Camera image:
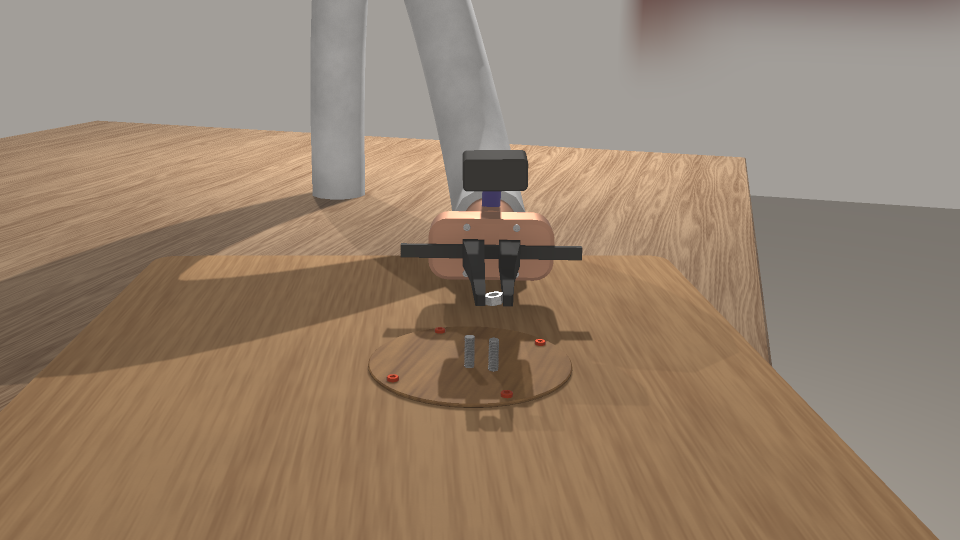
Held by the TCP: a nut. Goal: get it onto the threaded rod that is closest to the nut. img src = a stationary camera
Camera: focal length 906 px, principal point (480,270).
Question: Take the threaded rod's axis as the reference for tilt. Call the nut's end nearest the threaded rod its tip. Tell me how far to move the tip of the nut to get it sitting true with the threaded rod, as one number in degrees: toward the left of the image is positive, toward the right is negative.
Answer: 9°
